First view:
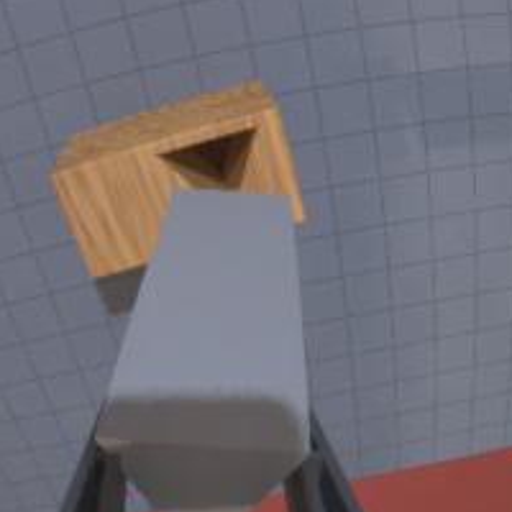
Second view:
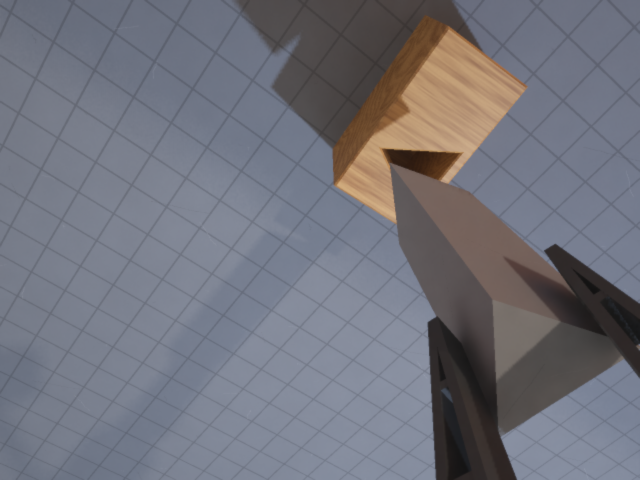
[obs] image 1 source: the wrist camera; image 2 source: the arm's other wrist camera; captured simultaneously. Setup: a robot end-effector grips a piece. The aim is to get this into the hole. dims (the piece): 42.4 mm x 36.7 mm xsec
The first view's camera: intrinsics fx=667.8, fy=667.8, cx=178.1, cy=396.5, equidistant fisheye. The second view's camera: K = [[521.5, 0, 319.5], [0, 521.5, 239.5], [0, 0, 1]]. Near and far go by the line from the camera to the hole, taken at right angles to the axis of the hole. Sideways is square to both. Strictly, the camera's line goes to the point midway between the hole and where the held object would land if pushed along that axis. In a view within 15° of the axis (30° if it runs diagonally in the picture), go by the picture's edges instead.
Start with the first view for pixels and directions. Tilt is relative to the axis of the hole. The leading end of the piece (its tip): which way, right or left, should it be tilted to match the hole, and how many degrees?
Left, 7°

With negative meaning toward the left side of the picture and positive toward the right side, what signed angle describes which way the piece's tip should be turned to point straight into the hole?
-7°

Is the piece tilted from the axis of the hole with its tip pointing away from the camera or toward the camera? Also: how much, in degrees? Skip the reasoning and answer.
0 degrees

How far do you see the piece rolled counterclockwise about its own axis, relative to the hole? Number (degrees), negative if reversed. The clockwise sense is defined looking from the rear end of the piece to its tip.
-17

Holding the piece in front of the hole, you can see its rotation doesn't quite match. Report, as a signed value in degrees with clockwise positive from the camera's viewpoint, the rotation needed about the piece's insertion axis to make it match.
-17 degrees

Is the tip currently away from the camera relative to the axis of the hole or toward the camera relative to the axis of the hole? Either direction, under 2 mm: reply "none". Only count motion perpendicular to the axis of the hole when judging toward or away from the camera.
away

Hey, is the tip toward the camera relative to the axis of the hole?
no

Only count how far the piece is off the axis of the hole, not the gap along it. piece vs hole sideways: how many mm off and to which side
2.3 mm, right
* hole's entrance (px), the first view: (214, 168)
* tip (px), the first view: (230, 221)
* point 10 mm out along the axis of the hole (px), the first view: (216, 176)
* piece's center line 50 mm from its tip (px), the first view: (223, 287)
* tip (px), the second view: (419, 200)
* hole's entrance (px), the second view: (417, 172)
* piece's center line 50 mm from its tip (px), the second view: (448, 239)
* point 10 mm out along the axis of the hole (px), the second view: (420, 179)
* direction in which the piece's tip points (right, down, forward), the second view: [-0.06, -0.38, 0.92]
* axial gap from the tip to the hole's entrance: 44.8 mm
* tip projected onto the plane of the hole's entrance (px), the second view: (406, 168)
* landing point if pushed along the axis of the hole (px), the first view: (222, 182)

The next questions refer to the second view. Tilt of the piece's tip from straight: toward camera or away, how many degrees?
Away, 3°

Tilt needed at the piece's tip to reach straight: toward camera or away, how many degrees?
Toward, 3°
